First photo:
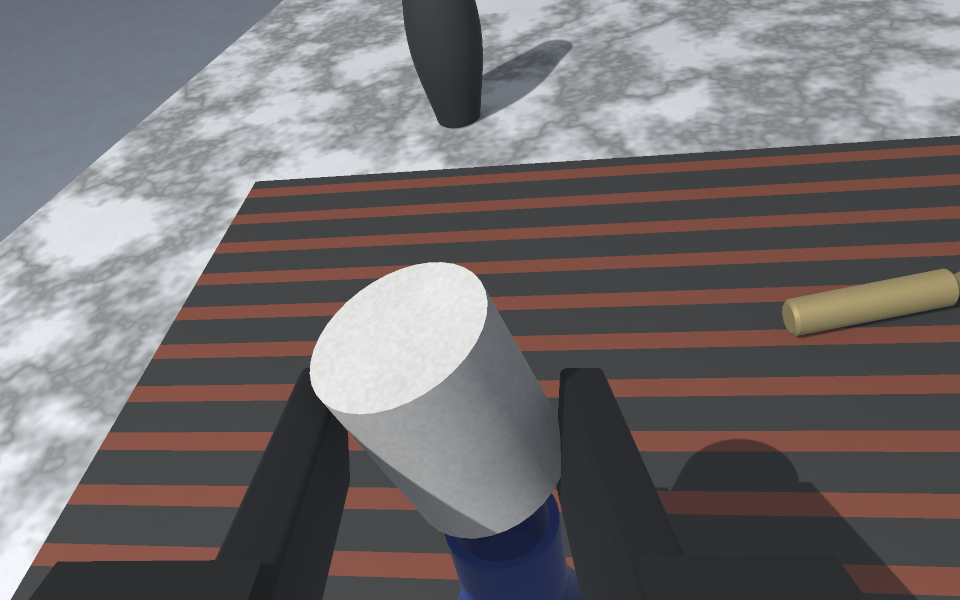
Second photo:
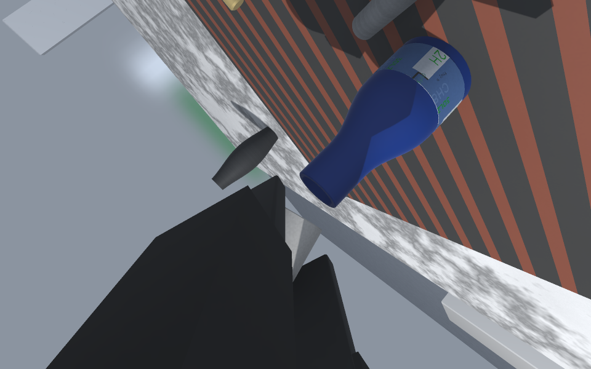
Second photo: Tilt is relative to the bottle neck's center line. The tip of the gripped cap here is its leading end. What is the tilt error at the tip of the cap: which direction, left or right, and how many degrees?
Left, 14°
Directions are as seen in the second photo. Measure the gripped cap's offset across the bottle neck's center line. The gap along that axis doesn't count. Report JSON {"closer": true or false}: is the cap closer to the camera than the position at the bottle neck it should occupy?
{"closer": false}
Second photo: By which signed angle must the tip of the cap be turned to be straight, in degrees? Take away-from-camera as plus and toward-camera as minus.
+5°
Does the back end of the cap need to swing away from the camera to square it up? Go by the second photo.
No
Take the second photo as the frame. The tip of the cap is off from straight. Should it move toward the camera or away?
away
